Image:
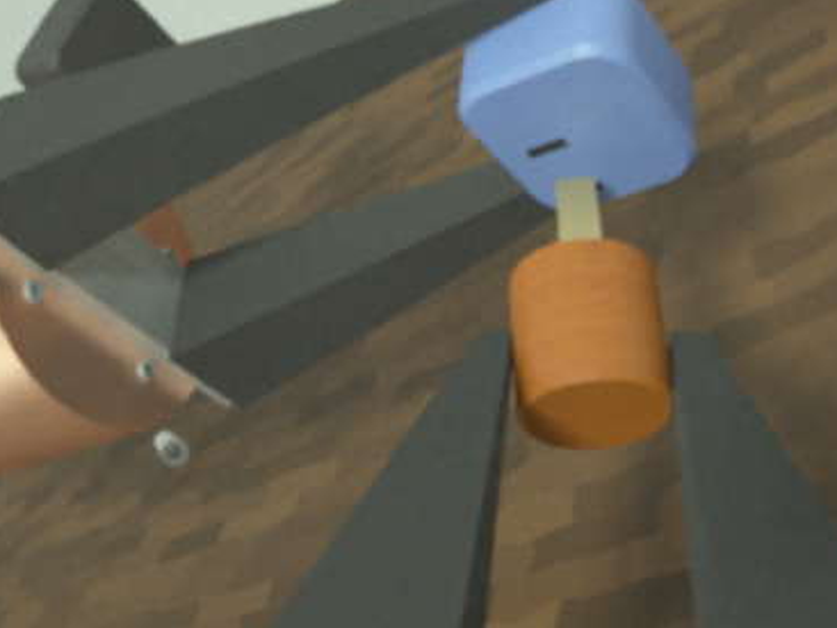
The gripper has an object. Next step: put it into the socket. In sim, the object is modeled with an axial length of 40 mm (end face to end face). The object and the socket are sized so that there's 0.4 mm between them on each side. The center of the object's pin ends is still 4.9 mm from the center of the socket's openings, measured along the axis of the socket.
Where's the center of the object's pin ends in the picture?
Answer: (575, 205)
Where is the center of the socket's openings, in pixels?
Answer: (566, 170)
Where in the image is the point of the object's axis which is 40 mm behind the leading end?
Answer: (596, 416)
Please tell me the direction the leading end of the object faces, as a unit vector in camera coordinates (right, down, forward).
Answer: [-0.08, -0.75, 0.65]
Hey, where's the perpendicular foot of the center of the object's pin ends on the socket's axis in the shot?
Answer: (565, 193)
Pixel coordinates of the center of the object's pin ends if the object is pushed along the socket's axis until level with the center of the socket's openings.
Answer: (575, 182)
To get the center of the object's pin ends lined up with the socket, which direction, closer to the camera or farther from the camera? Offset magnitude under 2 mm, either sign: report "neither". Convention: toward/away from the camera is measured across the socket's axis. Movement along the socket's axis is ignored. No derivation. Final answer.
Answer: Closer
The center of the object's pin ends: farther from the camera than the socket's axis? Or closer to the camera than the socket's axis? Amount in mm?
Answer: Farther, 3.1 mm
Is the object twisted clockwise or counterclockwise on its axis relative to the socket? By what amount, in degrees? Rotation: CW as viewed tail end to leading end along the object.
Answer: Clockwise, 29°
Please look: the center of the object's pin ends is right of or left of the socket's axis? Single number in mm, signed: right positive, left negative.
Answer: 1.6
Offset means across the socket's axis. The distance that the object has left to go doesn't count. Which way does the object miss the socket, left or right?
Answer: right
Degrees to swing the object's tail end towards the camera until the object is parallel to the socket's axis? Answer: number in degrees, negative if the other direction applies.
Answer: -3
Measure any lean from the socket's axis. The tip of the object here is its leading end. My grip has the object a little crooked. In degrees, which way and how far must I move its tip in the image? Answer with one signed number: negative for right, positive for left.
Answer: -6°
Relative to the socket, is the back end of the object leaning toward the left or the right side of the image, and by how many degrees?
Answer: Toward the right side, 6 degrees
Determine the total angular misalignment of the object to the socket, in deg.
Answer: 6°
